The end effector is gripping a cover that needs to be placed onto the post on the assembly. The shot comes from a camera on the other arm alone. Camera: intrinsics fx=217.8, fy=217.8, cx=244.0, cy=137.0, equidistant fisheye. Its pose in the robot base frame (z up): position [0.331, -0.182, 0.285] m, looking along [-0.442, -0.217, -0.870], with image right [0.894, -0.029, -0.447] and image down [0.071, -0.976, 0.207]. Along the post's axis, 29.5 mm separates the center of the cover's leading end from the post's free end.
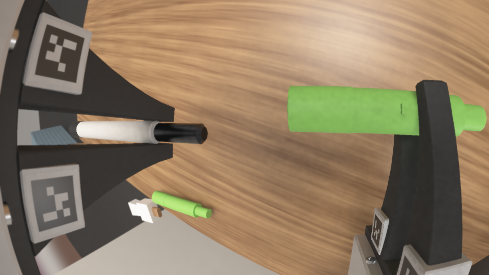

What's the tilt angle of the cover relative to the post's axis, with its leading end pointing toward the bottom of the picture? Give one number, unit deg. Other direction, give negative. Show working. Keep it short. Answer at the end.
Leading end at [290, 108]
50 mm back along its center line: [426, 113]
If it were straight, that would be at [426, 115]
The difference has a component of 1.2 px toward the top of the picture
At about 2.88 px/mm, that's 1.2 / 2.88 = 0.4 mm
Its tail end leans asin(0.4 / 50) = 0° that way
Final answer: 0
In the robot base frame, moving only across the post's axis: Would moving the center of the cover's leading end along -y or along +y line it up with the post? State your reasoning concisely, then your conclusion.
Move toward the bottom of the picture ≈ 9.4 mm, along [0.02, -0.99, 0.15]
Move to the far side ≈ -5.2 mm, along [-0.14, -0.15, -0.98]
y: 9.4 × -0.99 + -5.2 × -0.15 = -8.5 mm
Final answer: -y
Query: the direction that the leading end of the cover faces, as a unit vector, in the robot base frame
[-0.99, -0.01, 0.14]
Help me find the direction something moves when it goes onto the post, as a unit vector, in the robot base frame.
[-0.99, 0.00, 0.14]
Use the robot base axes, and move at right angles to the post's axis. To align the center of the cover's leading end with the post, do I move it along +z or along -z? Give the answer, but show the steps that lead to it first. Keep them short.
Move toward the bottom of the picture ≈ 9.4 mm, along [0.02, -0.99, 0.15]
Move to the far side ≈ -5.2 mm, along [-0.14, -0.15, -0.98]
z: 9.4 × 0.15 + -5.2 × -0.98 = 6.5 mm
Final answer: +z
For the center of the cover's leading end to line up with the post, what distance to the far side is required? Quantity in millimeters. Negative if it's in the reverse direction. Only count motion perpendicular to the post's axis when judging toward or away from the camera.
-5.2
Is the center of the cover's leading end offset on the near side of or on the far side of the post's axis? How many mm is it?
Far side, 5.2 mm
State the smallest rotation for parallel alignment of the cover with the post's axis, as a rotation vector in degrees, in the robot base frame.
[0, 0, -1]
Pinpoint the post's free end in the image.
[204, 133]
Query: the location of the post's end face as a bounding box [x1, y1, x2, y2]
[201, 127, 207, 140]
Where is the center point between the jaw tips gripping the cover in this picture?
[416, 88]
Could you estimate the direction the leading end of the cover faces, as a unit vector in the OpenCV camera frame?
[-0.95, -0.03, 0.32]
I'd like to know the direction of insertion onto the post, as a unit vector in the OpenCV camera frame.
[-0.95, -0.04, 0.31]
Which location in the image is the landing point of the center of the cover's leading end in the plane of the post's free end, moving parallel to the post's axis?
[211, 108]
